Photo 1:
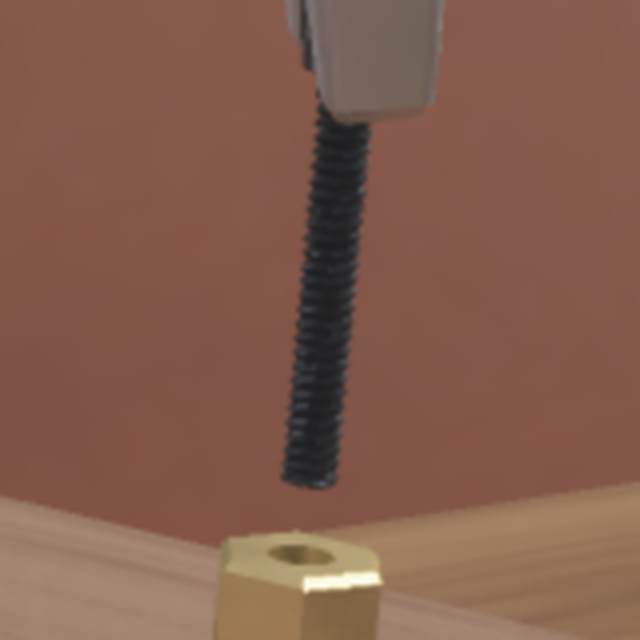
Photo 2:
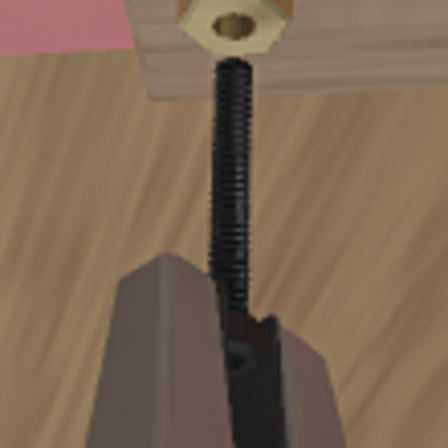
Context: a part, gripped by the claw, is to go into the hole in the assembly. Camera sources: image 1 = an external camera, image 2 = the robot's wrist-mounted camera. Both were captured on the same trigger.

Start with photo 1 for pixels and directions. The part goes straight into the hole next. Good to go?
Yes. It's lined up and straight, so push it straight in.
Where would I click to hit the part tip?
(308, 481)
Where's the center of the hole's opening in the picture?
(301, 555)
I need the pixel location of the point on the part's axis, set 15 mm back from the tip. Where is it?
(337, 190)
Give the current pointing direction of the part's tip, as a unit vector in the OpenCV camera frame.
[-0.07, 0.96, 0.27]
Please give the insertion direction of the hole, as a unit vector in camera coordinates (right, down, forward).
[-0.07, 0.96, 0.27]
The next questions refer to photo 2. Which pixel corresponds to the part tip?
(233, 67)
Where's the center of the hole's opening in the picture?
(234, 26)
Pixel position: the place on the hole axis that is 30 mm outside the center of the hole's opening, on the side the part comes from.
(226, 383)
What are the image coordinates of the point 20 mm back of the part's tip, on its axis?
(228, 301)
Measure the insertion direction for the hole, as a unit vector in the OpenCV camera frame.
[0.04, -0.70, 0.72]
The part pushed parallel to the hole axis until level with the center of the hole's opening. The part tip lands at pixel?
(234, 27)
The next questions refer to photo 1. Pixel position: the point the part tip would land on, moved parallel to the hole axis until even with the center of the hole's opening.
(301, 555)
